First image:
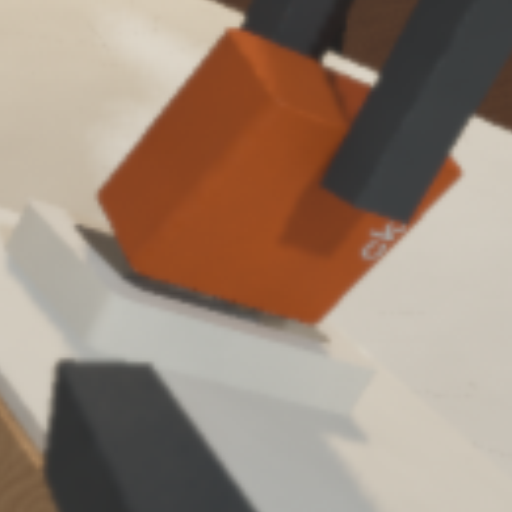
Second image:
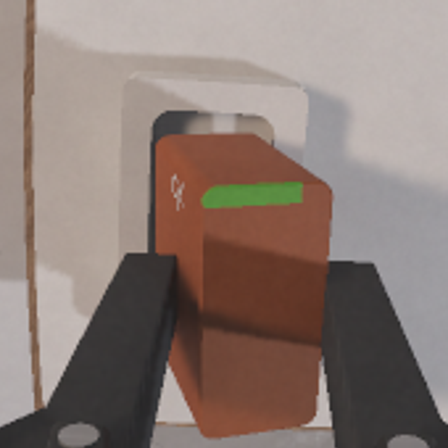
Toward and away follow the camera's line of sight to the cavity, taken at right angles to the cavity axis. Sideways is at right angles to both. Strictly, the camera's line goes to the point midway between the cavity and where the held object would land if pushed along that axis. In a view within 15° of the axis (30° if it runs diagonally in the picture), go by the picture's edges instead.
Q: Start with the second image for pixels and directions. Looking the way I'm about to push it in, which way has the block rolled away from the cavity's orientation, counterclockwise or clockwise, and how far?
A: Counterclockwise, 2°.
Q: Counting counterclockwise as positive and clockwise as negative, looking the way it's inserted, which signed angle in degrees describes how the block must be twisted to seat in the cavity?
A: -2°
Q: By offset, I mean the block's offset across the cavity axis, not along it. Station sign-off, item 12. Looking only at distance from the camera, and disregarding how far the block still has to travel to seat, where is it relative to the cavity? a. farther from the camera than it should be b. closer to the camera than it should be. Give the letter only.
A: a
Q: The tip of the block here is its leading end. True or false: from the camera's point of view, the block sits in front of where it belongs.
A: False
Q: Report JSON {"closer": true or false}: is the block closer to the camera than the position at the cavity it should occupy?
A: {"closer": false}
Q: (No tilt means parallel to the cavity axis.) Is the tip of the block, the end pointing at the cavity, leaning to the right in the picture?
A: No
